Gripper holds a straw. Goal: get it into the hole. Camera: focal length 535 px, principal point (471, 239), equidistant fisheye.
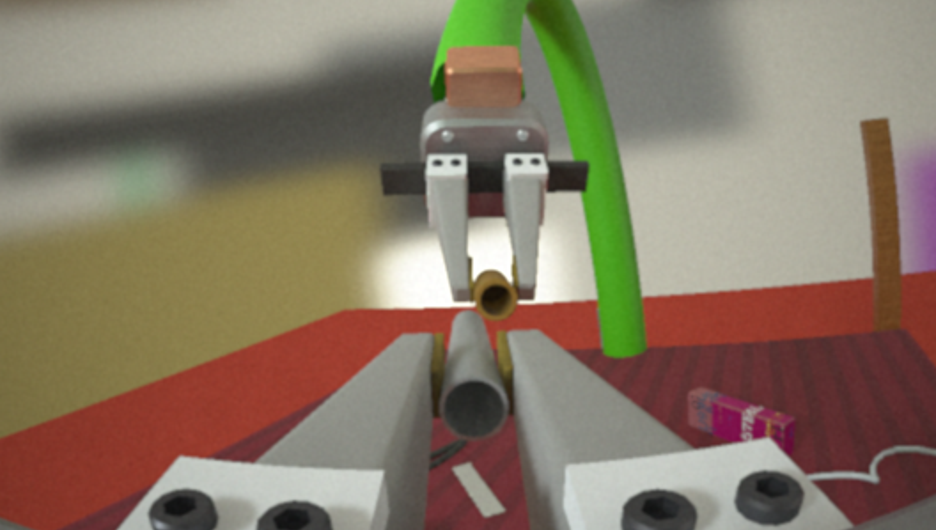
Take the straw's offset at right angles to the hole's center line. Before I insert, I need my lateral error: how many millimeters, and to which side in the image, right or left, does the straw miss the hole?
9.4 mm, left

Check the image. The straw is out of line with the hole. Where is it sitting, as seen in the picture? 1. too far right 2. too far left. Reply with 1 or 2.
2

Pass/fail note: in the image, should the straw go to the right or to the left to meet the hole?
To the right

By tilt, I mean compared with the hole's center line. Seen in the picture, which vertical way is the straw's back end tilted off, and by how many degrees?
Up, 4.2°

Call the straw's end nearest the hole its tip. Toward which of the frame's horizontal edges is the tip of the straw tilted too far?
Toward the bottom edge

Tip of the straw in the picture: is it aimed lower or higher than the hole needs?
lower

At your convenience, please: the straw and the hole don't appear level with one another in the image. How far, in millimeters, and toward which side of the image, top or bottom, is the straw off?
Toward the bottom, 6.0 mm

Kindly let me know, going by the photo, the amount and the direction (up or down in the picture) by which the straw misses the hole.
Down, 6.0 mm

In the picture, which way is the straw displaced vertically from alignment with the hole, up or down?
Down
